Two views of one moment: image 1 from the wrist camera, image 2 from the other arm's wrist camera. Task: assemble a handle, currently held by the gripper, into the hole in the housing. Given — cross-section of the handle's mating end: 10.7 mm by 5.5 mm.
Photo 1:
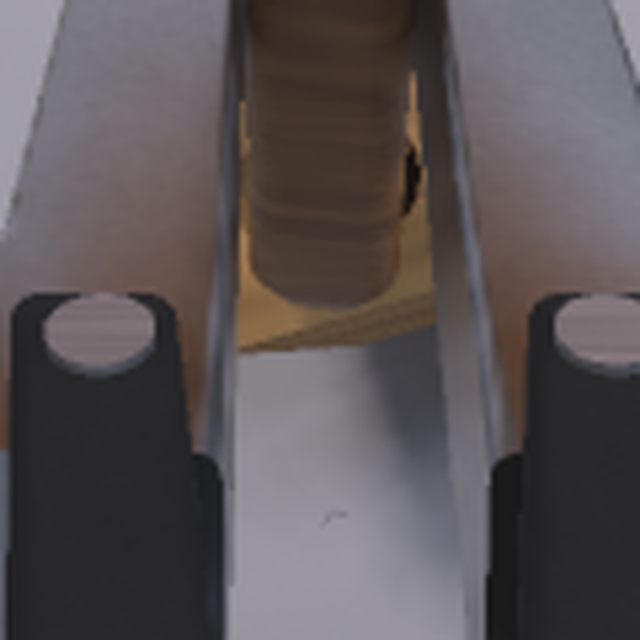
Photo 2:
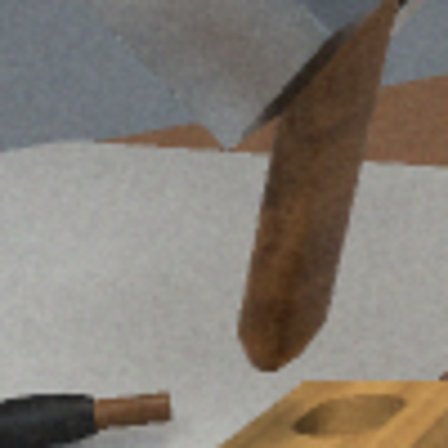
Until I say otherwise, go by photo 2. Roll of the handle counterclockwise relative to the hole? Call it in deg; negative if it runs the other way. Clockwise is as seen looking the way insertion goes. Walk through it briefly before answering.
Across its leading end, its midline runs from (263, 345) to (288, 363)
Matched to the hole, that would run from (260, 348) to (291, 360)
So it's rolled about 19° clockwise
=> -19
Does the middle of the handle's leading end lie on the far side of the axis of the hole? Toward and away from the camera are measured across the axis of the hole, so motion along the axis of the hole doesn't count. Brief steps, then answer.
Photo 2: leading end at (276, 354), hole at (350, 414)
Photo 1: leading end at (323, 288), hole at (326, 183)
Let g be the gap along the axis, d the offset away from photo 2's camera, and s the offset to the right in photo 2
s ≈ -6.6 mm
In photo 2 it looks 6.6 mm out along the axis: 0.96 g + 0.27 d = 6.6
In photo 1 it looks 7.2 mm across the axis (down is positive): 0.75 d - 0.67 s = 7.2
Solving: g = 5.8 mm, d = 3.7 mm
=> yes
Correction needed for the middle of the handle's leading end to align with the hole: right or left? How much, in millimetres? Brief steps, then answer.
Leading end at (276, 354), hole at (350, 414)
Gap along the axis ≈ 5.9 mm
Pushed straight in, it lands at (282, 411)
Its miss has a component of 67.4 px left
Scale that way ≈ 10.18 px/mm
Offset = 67.4 / 10.18 = 6.6 mm
=> 6.6 mm right
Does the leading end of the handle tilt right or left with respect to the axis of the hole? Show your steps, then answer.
Leading end at (276, 354)
30 mm back along its center line: (328, 103)
If it were straight, that would be at (244, 51)
The difference has a component of 78.2 px right
At about 10.81 px/mm, that's 78.2 / 10.81 = 7.2 mm
Its back end leans asin(7.2 / 30) = 14° that way, so its leading end points left
=> left
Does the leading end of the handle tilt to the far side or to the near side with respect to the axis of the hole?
far side
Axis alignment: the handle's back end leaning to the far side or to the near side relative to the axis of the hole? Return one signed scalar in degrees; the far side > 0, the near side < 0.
-28
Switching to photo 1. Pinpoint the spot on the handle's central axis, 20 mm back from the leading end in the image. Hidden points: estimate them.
(326, 140)
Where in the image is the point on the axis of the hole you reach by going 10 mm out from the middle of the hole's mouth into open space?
(295, 177)
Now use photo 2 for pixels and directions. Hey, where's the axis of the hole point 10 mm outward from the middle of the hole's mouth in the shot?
(340, 315)
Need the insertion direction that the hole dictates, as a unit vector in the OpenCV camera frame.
[0.08, 0.97, 0.21]
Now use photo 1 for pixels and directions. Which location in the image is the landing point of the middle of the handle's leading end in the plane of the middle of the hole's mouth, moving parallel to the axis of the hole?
(340, 288)
